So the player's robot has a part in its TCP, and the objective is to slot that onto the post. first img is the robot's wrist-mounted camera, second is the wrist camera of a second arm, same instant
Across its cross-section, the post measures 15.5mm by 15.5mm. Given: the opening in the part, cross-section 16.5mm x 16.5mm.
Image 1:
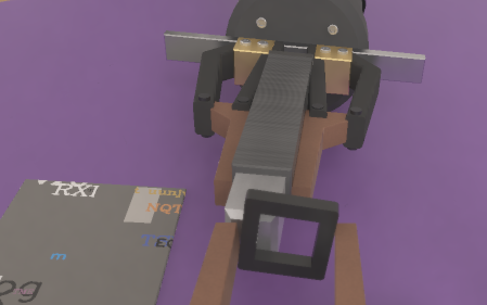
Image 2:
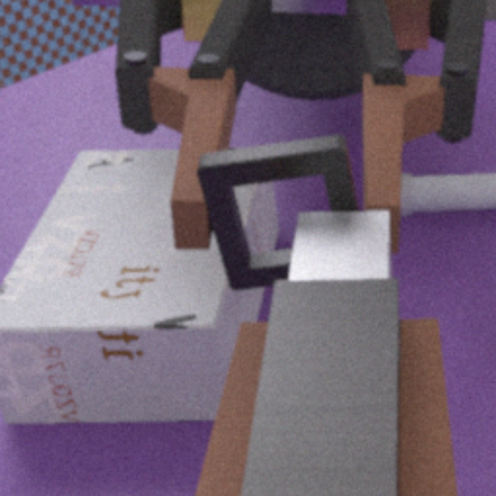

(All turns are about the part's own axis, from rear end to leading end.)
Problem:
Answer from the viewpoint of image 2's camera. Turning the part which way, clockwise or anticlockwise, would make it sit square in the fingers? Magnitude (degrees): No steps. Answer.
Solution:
10° clockwise
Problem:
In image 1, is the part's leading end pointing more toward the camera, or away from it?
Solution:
away
